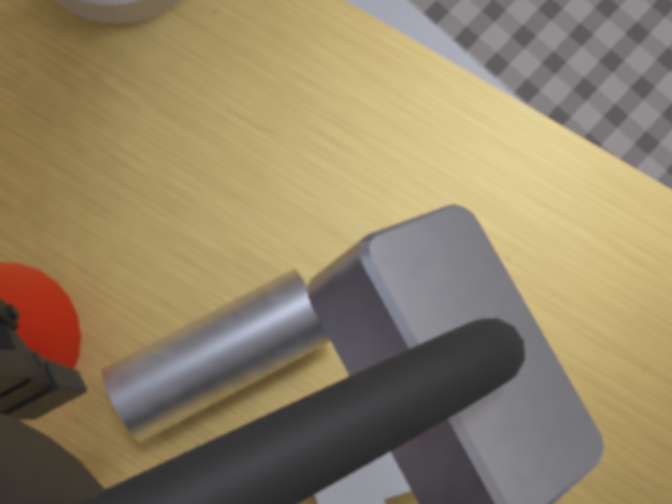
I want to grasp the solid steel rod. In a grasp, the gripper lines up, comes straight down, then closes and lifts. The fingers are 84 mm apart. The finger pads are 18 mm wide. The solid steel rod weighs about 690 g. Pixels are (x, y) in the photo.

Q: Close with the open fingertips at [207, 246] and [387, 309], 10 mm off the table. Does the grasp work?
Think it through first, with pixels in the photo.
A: Way in: clear.
The fingers overlap it by 25 mm from their tips.
They meet a corner or a slope.
That's too steep for friction to hold.
Answer: No
